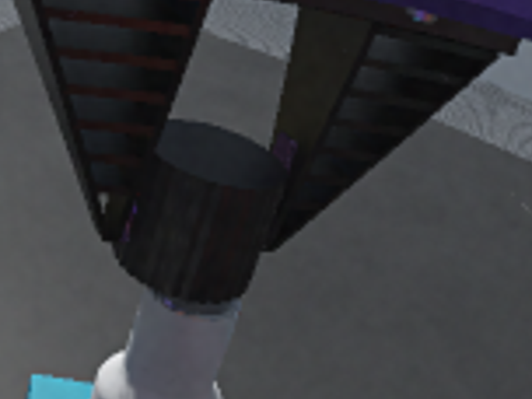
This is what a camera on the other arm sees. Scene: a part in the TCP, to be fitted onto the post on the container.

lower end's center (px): [181, 262]
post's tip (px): [194, 291]
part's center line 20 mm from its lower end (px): [211, 167]
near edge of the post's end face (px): [187, 315]
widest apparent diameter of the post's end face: 98 px
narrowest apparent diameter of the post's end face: 48 px
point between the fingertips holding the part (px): [187, 239]
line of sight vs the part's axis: 62 degrees
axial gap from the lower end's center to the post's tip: 6.3 mm
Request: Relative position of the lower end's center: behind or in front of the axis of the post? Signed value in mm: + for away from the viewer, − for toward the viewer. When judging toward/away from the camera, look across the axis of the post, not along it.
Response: -2.7
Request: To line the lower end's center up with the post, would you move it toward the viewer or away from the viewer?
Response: away
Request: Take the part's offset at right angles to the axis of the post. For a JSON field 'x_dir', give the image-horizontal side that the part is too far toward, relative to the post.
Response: left
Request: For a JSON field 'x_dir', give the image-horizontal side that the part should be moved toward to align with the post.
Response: right
